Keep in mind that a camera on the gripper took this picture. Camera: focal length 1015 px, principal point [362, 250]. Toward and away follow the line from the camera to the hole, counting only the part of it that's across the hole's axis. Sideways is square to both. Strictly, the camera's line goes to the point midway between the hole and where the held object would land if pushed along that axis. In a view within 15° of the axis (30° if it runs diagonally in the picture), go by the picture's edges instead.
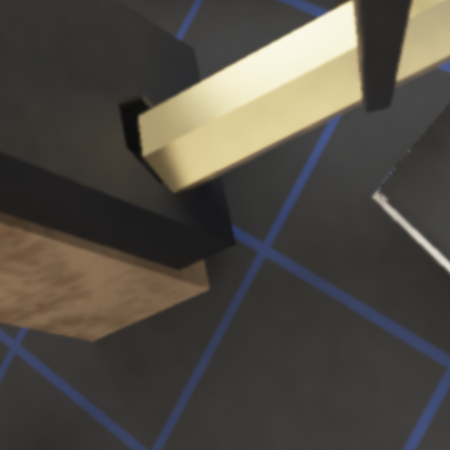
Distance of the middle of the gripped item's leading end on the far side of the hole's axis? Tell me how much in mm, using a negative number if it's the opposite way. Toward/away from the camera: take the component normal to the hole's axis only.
2.2
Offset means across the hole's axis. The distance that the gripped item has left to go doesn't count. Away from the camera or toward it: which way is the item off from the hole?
away
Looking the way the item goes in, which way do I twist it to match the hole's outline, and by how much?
Counterclockwise, 5°
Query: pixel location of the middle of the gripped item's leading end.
[167, 152]
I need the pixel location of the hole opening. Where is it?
[152, 138]
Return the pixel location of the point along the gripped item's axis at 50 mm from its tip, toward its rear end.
[417, 23]
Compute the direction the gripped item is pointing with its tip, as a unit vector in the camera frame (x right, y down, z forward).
[-0.85, 0.37, 0.36]
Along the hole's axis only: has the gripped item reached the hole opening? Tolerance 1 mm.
yes
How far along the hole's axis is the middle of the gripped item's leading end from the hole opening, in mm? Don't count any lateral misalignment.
0.2 mm
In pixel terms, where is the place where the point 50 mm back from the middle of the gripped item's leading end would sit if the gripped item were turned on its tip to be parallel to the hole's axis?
[417, 23]
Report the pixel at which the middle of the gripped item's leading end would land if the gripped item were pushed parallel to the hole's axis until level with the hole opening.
[167, 152]
